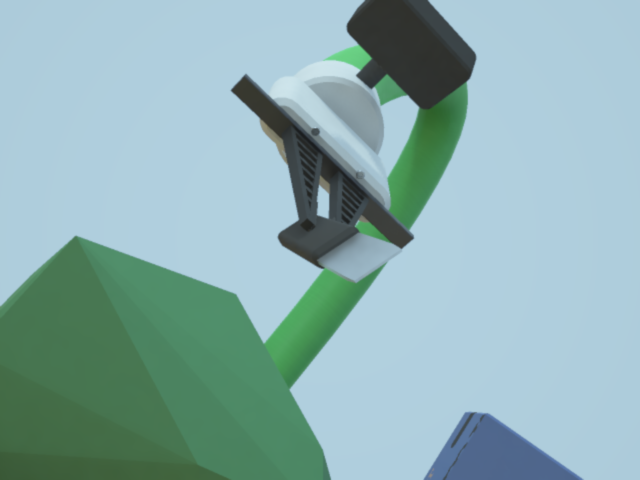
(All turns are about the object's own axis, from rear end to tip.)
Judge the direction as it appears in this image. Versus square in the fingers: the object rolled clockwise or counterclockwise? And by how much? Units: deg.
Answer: Clockwise, 16°
